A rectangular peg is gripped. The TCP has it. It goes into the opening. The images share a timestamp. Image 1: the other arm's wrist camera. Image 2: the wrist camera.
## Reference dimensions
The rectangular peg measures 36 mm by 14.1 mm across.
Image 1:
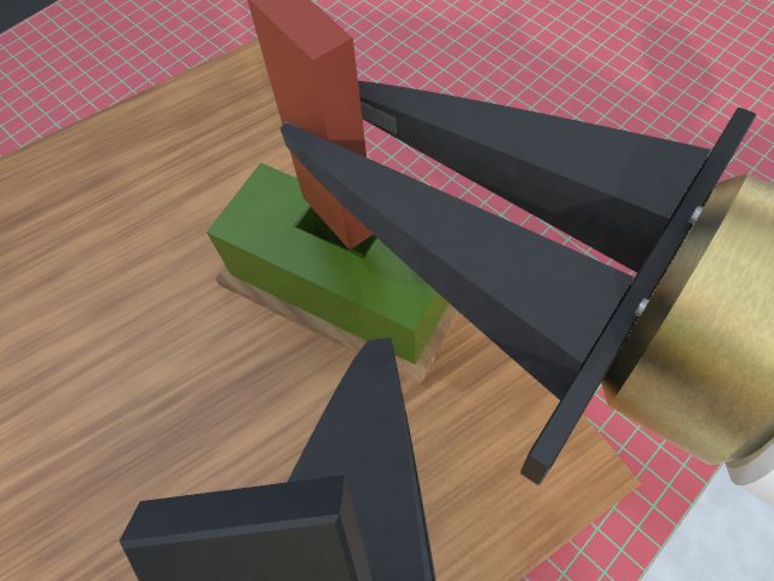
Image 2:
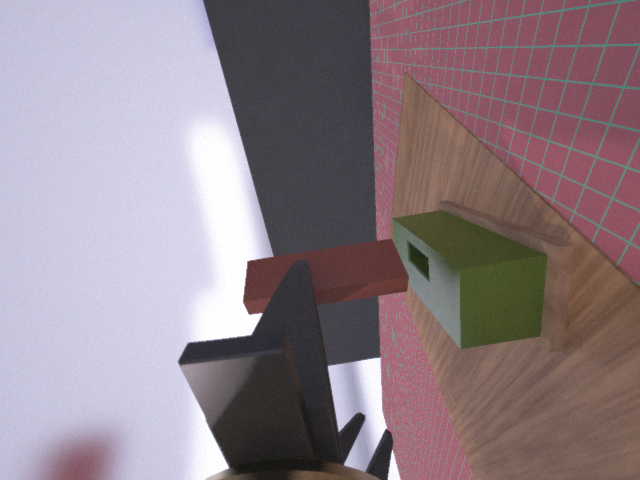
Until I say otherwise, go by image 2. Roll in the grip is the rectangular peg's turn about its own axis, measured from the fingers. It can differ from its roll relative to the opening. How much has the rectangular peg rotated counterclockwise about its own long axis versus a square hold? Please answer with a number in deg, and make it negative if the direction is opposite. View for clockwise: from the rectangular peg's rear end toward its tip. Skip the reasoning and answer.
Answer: -16.4
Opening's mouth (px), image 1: (336, 229)
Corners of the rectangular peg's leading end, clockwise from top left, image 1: (302, 197), (328, 181), (375, 232), (349, 250)
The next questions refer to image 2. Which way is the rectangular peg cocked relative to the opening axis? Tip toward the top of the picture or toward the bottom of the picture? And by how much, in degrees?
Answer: 0.7° down
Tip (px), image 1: (338, 214)
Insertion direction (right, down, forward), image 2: [0.99, -0.16, -0.02]
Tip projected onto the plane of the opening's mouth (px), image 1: (341, 230)
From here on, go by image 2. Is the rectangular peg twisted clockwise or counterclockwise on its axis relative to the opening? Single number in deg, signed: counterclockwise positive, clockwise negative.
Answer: -23.8
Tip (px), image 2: (399, 263)
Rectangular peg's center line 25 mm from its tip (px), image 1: (331, 179)
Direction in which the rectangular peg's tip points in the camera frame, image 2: [0.99, -0.15, -0.02]
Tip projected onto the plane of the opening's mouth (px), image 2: (418, 260)
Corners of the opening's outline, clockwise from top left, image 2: (407, 241), (427, 259), (428, 280), (408, 259)
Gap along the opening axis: 13 mm
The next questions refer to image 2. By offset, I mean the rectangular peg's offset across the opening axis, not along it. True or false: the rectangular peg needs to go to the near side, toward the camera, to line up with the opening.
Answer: False
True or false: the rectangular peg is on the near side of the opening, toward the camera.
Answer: True
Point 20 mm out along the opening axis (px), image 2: (387, 264)
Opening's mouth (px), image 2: (417, 259)
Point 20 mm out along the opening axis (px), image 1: (331, 204)
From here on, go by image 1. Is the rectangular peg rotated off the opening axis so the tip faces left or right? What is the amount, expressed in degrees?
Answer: 0.0°
